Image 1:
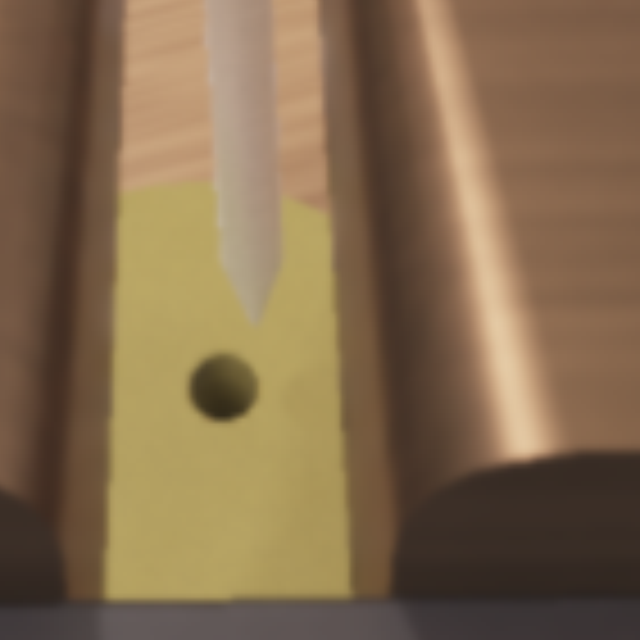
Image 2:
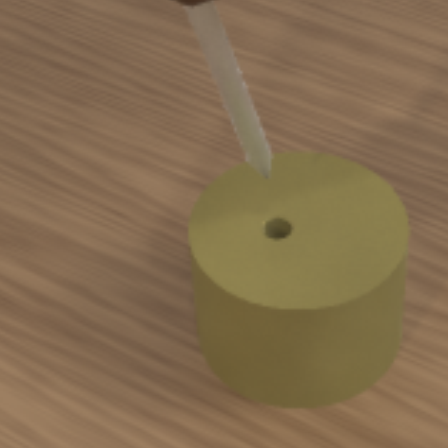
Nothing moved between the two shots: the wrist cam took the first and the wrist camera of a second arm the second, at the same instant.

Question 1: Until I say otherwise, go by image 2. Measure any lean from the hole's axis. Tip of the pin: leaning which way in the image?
Right
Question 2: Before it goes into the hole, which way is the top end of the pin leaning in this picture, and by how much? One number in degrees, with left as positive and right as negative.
11.1°
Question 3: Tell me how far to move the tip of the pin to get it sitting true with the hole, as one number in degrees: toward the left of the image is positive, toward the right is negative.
11.1°
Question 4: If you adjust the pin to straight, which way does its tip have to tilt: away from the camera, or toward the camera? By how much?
Toward the camera, 12.5 degrees
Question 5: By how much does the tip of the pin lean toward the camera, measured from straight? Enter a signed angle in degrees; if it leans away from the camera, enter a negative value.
-12.5°
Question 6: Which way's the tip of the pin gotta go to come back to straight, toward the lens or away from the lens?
Toward
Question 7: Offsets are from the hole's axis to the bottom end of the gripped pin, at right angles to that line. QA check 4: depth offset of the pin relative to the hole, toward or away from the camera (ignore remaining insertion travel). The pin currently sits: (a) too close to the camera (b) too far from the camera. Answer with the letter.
b
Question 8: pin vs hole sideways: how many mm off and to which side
1.5 mm, left
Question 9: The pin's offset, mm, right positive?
-1.5 mm
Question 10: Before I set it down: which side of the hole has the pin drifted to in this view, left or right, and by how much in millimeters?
Left, 1.5 millimeters
